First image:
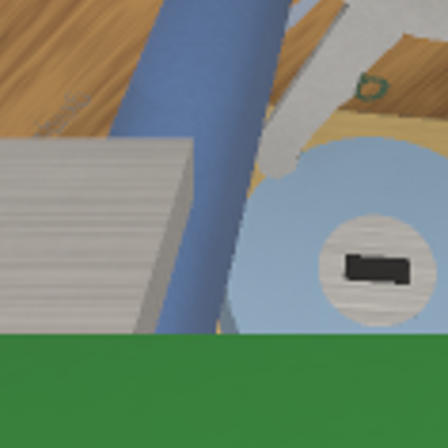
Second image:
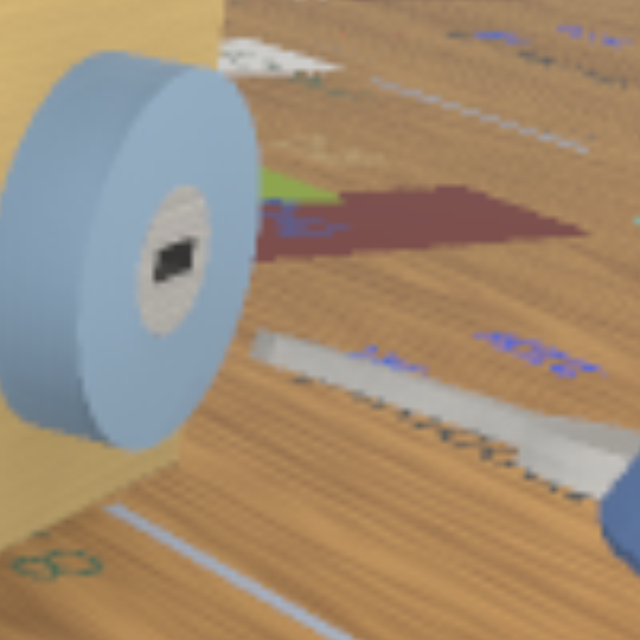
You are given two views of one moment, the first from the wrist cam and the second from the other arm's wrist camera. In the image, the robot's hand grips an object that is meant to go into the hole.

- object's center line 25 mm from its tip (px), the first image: [363, 35]
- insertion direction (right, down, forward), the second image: [-0.87, -0.18, 0.46]
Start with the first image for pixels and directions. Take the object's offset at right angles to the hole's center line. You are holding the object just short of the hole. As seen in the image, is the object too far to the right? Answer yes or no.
No
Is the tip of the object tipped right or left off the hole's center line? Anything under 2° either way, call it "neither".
left
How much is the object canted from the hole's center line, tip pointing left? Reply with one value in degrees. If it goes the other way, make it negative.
16
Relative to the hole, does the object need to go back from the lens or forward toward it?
Forward toward the lens, 7.4 mm.
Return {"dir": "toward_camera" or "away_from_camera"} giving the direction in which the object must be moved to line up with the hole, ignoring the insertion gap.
{"dir": "toward_camera"}
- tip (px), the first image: [271, 167]
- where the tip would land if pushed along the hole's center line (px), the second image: [228, 336]
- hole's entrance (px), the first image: [377, 269]
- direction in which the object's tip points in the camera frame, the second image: [-0.70, -0.20, 0.69]
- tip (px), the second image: [260, 343]
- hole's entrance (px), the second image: [174, 259]
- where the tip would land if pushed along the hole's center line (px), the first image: [269, 183]
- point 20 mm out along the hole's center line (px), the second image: [405, 311]
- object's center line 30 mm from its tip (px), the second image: [554, 438]
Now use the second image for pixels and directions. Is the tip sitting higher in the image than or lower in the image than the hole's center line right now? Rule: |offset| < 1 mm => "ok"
lower
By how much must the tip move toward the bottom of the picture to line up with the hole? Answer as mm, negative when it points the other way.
-5.1
